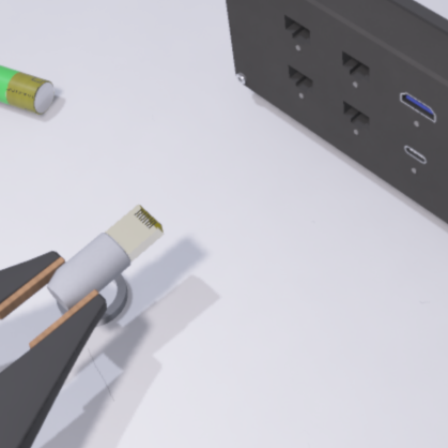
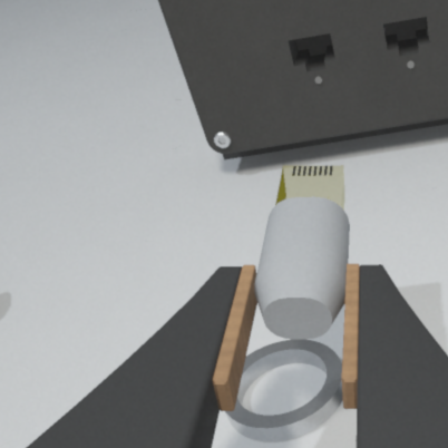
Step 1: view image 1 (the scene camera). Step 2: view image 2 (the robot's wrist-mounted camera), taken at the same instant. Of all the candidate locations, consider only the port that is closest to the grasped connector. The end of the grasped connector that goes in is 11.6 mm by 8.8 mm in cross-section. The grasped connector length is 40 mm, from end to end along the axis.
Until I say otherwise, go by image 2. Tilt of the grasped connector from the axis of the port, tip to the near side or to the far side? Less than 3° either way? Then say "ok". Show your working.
Tip at [314, 179]
30 mm back along its center line: [302, 277]
If it were straight, that would be at [302, 266]
The difference has a component of 10.7 px to the far side
At about 5.1 px/mm, that's 10.7 / 5.1 = 2.1 mm
Its back end leans asin(2.1 / 30) = 4° that way, so its tip points to the near side
So: near side
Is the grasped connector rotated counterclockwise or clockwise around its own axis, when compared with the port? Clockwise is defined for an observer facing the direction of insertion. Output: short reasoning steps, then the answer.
Across its tip, its midline runs from [284, 180] to [344, 179]
Matched to the port, that would run from [285, 184] to [343, 175]
So it's rolled about 9° clockwise
So: clockwise
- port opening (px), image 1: [300, 79]
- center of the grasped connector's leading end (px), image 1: [151, 218]
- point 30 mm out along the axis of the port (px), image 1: [242, 125]
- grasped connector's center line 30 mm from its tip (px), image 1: [81, 278]
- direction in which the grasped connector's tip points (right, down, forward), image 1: [0.67, -0.61, 0.42]
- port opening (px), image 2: [311, 50]
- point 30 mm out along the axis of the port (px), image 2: [303, 86]
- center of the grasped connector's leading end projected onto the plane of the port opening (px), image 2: [331, 54]
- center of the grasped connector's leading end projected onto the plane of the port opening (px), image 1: [311, 90]
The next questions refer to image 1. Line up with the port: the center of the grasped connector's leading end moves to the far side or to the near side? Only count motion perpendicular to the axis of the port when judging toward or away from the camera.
far side
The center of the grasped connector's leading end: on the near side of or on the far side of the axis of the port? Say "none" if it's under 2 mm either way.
none
